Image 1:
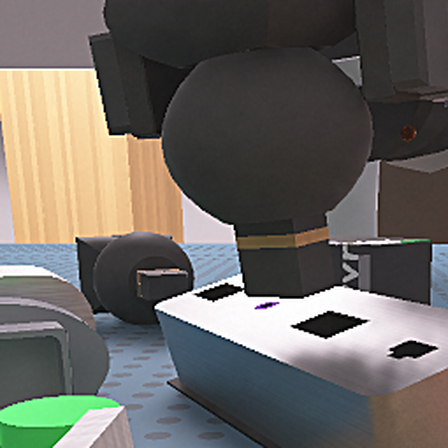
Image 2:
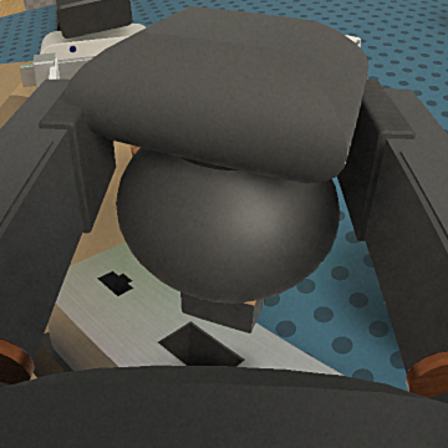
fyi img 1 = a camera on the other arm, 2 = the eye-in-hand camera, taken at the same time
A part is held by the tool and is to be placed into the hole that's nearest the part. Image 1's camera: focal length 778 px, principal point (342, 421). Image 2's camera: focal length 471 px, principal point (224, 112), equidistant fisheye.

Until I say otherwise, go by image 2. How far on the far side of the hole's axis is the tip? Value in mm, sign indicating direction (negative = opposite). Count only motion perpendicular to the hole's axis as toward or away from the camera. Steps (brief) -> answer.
Image 2: tip at (223, 309), hole at (200, 351)
Image 1: tip at (290, 293), hole at (328, 323)
Let g be the gap along the axis, d the offset away from image 2's camera, and s the offset to the right in image 2
s ≈ 5.2 mm
In image 2 it looks 13.6 mm out along the axis: 0.66 g + 0.75 d - 0.02 s = 13.6
In image 1 it looks 10.5 mm out along the axis: 0.96 g - 0.25 d + 0.12 s = 10.5
Solving: g = 12.2 mm, d = 7.5 mm
So: +7.5
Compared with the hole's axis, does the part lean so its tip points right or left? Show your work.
Tip at (223, 309)
50 mm back along its center line: (228, 169)
If it were straight, that would be at (243, 159)
The difference has a component of 13.7 px left
At about 4.17 px/mm, that's 13.7 / 4.17 = 3.3 mm
Its tail end leans asin(3.3 / 50) = 4° that way, so its tip points right
So: Right
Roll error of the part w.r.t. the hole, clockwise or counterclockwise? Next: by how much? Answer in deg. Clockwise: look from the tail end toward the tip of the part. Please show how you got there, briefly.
Across its tip, its midline runs from (192, 299) to (256, 318)
Matched to the hole, that would run from (199, 291) to (250, 326)
So it's rolled about 21° counterclockwise
So: Counterclockwise, 21°
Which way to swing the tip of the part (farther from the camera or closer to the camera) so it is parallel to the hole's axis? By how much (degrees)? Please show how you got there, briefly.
If it were straight, the part would be seen about 47° from end-on
It's seen about 40° from end-on
Its tail end leans 47 - 40 = 7° closer to the camera, so its tip points farther from the camera
So: Closer, 7°
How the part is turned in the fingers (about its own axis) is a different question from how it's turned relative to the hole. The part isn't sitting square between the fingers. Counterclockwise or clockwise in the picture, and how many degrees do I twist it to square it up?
Counterclockwise, 20°
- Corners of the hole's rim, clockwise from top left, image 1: (290, 326), (329, 310), (368, 321), (326, 338)
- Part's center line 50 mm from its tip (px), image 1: (260, 94)
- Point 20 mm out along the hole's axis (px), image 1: (310, 254)
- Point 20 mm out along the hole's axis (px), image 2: (205, 304)
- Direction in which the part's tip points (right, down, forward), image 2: [-0.02, 0.90, 0.44]
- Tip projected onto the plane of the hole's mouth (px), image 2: (220, 336)
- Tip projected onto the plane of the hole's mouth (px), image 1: (301, 335)
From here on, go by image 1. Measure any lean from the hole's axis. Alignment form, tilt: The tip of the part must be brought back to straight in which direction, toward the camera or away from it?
The tip must be brought back 4° away from the camera.
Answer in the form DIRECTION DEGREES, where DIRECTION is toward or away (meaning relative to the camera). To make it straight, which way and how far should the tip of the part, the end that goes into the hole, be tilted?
away 4
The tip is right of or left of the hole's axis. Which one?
Left
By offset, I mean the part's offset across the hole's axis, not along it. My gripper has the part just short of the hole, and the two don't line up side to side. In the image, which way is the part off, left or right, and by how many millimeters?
Left, 8.1 mm
